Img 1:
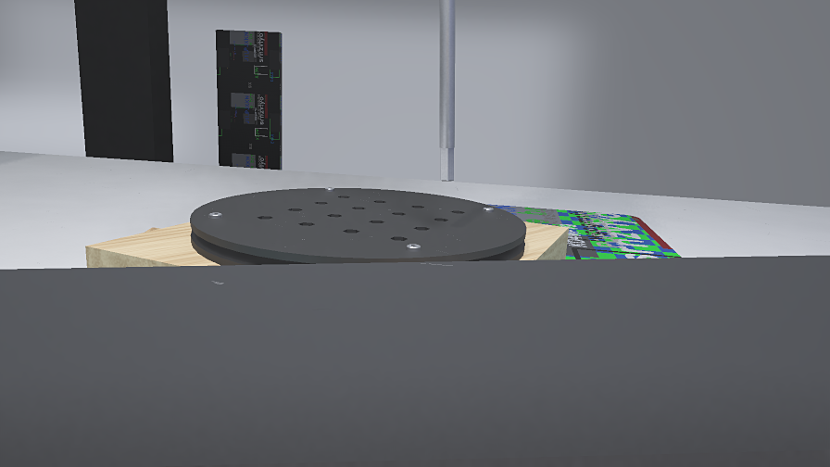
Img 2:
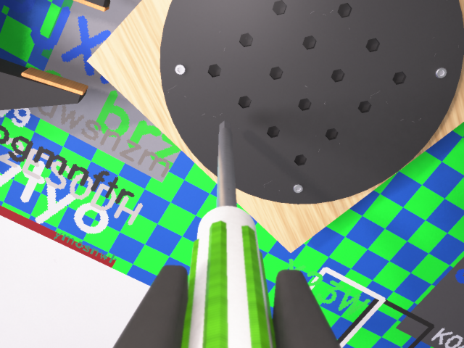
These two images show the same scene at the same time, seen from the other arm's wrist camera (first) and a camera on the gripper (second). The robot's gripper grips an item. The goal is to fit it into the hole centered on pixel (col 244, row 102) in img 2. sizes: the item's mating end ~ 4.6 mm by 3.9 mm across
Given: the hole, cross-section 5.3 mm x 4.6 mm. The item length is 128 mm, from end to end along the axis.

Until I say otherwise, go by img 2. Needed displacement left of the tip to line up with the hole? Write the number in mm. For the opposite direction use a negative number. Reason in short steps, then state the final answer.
Tip at (225, 126), hole at (244, 102)
Gap along the axis ≈ 16.7 mm
Pushed straight in, it lands at (226, 113)
Its miss has a component of 18.2 px left
Scale that way ≈ 2.56 px/mm
Offset = 18.2 / 2.56 = 7.1 mm
Answer: -7.1
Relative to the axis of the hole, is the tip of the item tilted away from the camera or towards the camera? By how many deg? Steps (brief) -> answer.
If it were straight, the item would be seen about 18° from end-on
It's seen about 15° from end-on
Its rear end leans 18 - 15 = 3° towards the camera, so its tip points away from the camera
Answer: Away, 3°
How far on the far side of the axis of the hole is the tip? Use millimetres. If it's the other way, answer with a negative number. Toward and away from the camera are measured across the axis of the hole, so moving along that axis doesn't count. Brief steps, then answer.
Img 2: tip at (225, 126), hole at (244, 102)
Img 1: tip at (447, 180), hole at (421, 228)
Let g be the gap along the axis, d the offset away from img 2's camera, and s the offset to the right in img 2
s ≈ -7.1 mm
In img 2 it looks 8.3 mm out along the axis: 0.26 g + 0.96 d + 0.07 s = 8.3
In img 1 it looks 15.2 mm out along the axis: 0.98 g + 0.08 d + 0.2 s = 15.2
Solving: g = 16.6 mm, d = 4.7 mm
Answer: 4.7
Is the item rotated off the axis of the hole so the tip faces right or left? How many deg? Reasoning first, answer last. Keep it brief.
Tip at (225, 126)
50 mm back along its center line: (226, 176)
If it were straight, that would be at (220, 186)
The difference has a component of 5.5 px right
At about 3.87 px/mm, that's 5.5 / 3.87 = 1.4 mm
Its rear end leans asin(1.4 / 50) = 2° that way, so its tip points left
Answer: Left, 2°
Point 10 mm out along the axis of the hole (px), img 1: (423, 197)
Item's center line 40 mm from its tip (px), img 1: (447, 44)
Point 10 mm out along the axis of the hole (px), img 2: (245, 109)
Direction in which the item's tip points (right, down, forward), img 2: [-0.02, -0.35, 0.94]
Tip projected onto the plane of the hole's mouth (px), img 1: (443, 233)
